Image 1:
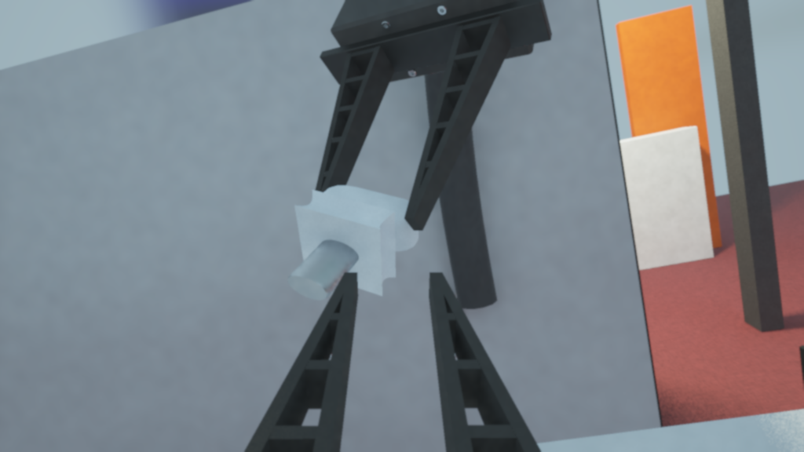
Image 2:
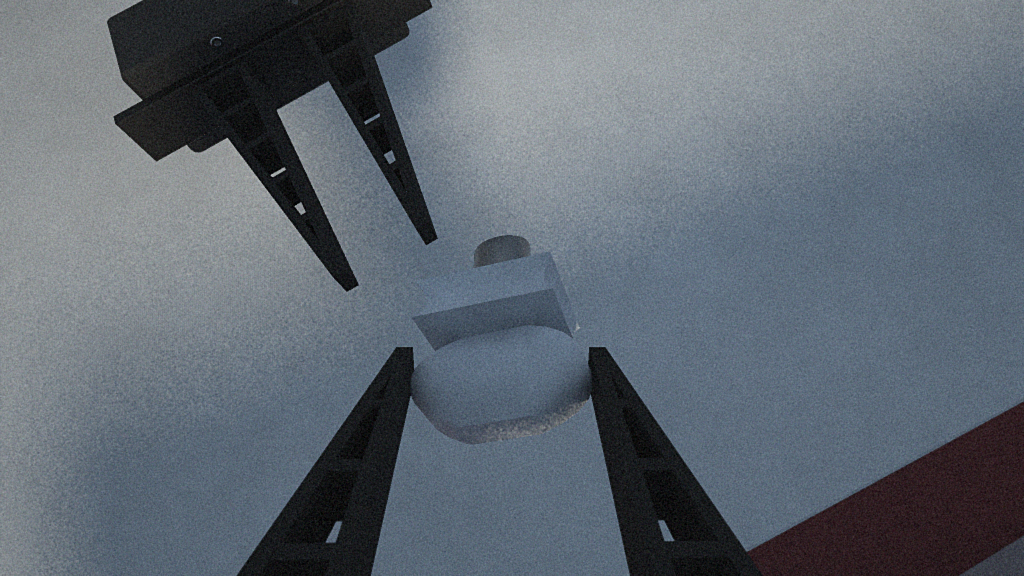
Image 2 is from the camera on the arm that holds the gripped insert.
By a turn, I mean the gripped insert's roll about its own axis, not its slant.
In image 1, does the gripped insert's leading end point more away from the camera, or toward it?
Toward

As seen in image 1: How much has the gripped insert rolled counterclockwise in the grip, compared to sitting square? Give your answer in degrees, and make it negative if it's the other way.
-18
